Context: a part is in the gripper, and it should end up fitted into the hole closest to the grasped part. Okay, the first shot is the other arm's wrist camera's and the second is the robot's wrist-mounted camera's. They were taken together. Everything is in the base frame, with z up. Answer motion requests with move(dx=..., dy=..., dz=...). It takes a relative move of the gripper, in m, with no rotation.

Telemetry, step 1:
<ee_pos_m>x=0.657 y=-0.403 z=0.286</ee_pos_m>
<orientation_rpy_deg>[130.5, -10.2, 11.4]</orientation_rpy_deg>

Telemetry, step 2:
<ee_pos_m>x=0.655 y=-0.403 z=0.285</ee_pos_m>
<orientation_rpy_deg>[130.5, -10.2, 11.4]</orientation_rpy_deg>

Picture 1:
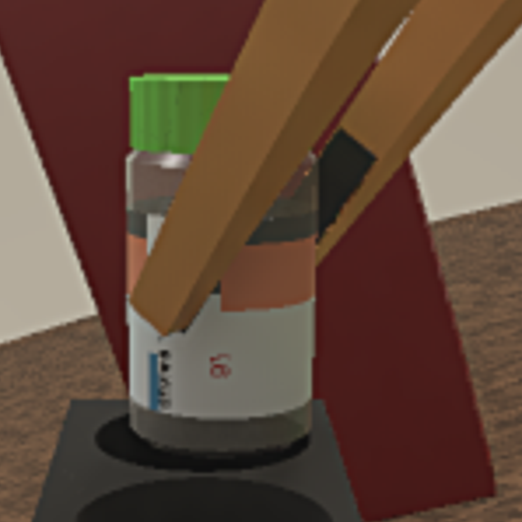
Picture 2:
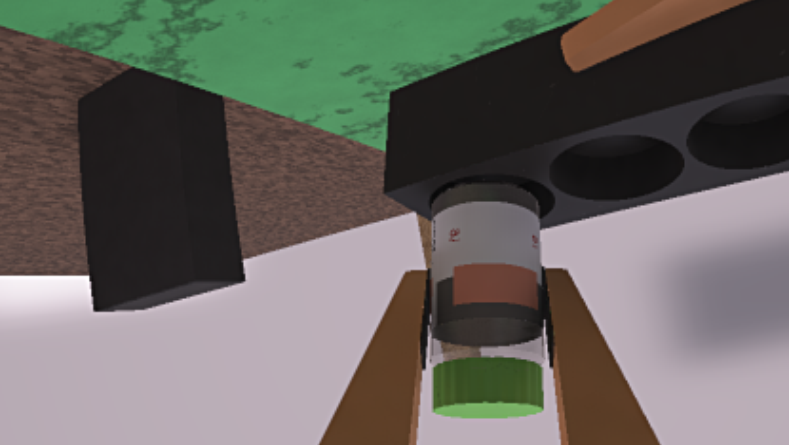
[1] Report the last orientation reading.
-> [130.5, -10.2, 11.4]
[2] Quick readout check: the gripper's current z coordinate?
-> 0.285 m
